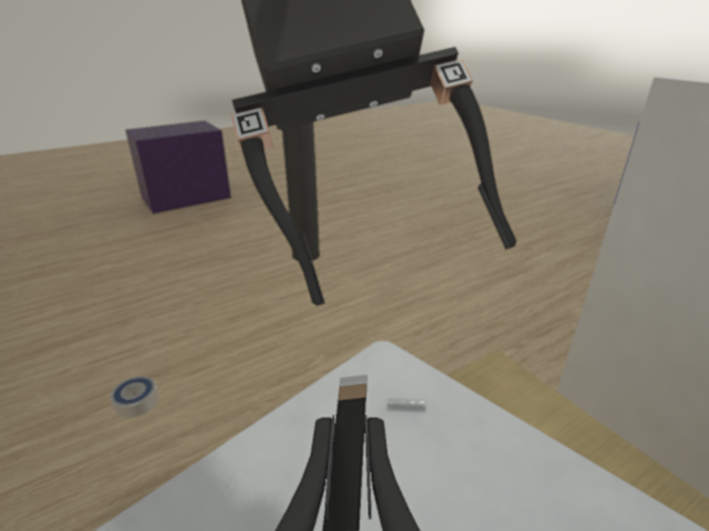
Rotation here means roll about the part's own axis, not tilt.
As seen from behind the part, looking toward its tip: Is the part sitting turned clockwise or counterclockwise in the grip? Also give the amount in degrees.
Counterclockwise, 13 degrees
